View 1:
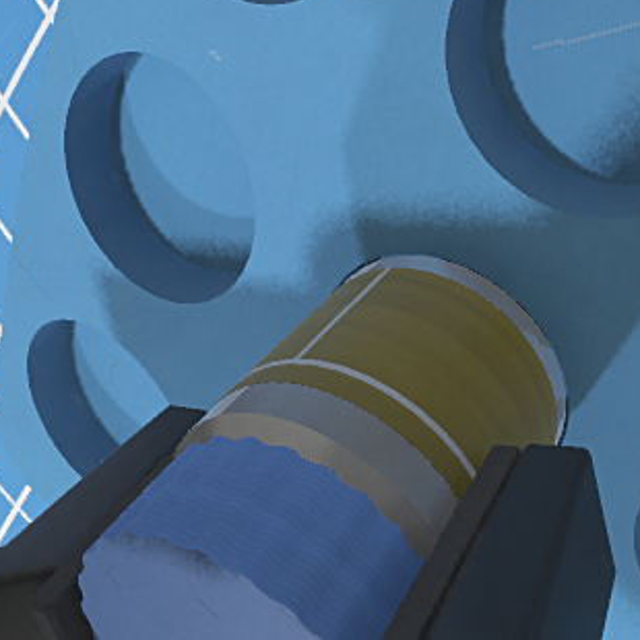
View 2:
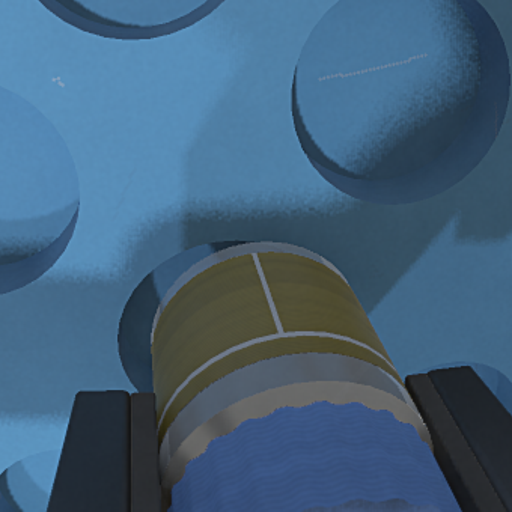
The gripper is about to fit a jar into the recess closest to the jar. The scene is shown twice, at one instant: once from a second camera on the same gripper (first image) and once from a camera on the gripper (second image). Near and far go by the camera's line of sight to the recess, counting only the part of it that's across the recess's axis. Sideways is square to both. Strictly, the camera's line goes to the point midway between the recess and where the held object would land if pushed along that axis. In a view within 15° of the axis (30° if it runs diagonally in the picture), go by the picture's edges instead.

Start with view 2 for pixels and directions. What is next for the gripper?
Move the jar 4 mm to the left and 2 mm further from the camera. Then push it straight in.
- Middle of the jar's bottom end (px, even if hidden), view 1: (448, 368)
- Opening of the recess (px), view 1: (439, 380)
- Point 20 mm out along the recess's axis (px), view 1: (357, 491)
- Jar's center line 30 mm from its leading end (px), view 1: (311, 555)
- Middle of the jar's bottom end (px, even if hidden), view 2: (254, 328)
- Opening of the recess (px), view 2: (227, 339)
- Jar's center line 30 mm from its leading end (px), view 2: (299, 489)
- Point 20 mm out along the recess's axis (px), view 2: (248, 434)
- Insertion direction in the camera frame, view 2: [-0.02, -0.25, 0.97]
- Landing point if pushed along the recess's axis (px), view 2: (251, 316)
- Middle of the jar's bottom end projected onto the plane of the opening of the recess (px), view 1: (458, 354)

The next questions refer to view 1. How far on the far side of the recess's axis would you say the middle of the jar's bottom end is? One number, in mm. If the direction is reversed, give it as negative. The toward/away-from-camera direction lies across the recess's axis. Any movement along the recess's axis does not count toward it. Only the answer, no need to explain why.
-4

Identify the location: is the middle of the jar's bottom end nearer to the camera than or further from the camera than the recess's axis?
Nearer
